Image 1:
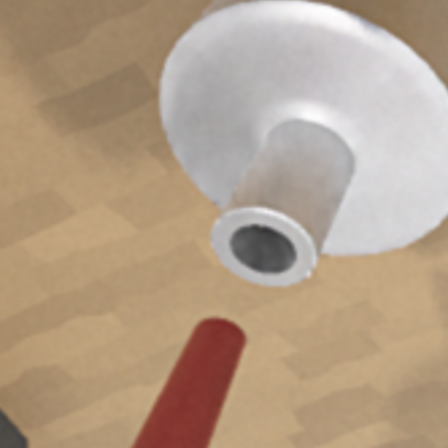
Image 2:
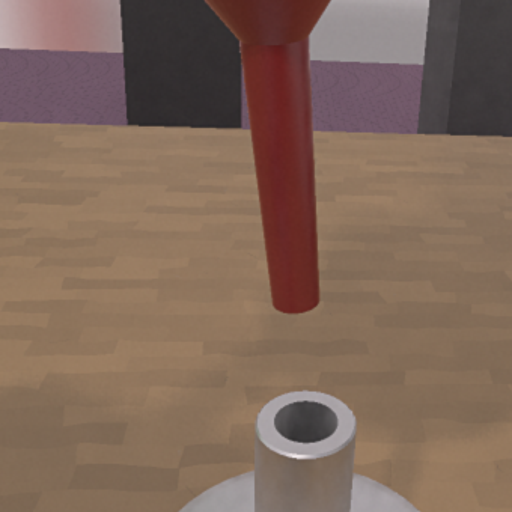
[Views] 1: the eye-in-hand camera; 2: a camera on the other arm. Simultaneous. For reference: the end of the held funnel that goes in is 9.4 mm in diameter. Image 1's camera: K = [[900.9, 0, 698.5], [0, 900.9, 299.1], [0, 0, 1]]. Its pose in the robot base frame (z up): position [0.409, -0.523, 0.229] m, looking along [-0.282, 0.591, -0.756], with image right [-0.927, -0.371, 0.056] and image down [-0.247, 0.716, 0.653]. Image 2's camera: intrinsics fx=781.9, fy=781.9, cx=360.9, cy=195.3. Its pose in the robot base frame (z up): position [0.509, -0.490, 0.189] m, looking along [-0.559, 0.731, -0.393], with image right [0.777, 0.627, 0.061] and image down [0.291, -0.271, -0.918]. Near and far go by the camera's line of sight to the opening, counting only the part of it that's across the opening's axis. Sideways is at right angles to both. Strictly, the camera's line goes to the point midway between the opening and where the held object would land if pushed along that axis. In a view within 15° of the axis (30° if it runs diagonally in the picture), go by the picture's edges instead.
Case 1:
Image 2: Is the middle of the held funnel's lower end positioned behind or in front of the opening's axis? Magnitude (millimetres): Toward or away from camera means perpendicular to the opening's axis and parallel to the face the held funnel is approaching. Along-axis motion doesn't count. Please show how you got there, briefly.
Image 2: tip at (296, 300), opening at (306, 421)
Image 1: tip at (220, 336), opening at (263, 249)
Let g be the gap along the axis, d the offset away from image 2's camera, and s the offset to the right in image 2
s ≈ -2.4 mm
In image 2 it looks 18.1 mm out along the axis: 0.77 g + 0.63 d + 0.01 s = 18.1
In image 1 it looks 0.1 mm across the axis (right is positive): 0.82 d - 0.57 s = 0.1
Solving: g = 24.8 mm, d = -1.5 mm
=> 1.5 mm in front
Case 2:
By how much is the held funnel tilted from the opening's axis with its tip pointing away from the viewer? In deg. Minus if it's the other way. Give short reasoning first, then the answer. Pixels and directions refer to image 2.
If it were straight, the held funnel would be seen about 59° from end-on
It's seen about 58° from end-on
Its back end leans 59 - 58 = 1° toward the viewer, so its tip points away from the viewer
=> 1
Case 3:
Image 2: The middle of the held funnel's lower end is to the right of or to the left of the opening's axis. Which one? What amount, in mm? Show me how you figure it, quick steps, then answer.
Tip at (296, 300), opening at (306, 421)
Gap along the axis ≈ 24.7 mm
Pushed straight in, it lands at (291, 427)
Its miss has a component of 14.0 px to the left
Scale that way ≈ 5.89 px/mm
Offset = 14.0 / 5.89 = 2.4 mm
=> 2.4 mm left
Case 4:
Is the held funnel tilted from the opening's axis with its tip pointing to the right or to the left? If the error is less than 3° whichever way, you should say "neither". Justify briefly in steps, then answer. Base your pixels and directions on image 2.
Tip at (296, 300)
30 mm back along its center line: (281, 119)
If it were straight, that would be at (302, 117)
The difference has a component of 20.9 px to the left
At about 7.12 px/mm, that's 20.9 / 7.12 = 2.9 mm
Its back end leans asin(2.9 / 30) = 6° that way, so its tip points to the right
=> right
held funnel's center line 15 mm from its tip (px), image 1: (189, 405)
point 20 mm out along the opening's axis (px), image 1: (224, 327)
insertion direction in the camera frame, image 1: [-0.06, -0.65, 0.76]
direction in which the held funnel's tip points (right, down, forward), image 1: [-0.14, -0.60, 0.79]
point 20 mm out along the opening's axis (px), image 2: (310, 321)
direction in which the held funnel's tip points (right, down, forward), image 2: [0.04, 0.91, 0.42]
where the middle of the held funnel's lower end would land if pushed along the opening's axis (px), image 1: (269, 239)
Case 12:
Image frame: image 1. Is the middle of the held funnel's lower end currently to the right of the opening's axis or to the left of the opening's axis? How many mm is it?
0.1 mm right
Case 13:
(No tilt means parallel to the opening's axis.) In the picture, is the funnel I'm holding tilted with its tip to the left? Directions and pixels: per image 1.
Yes
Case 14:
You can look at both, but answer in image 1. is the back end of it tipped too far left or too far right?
right
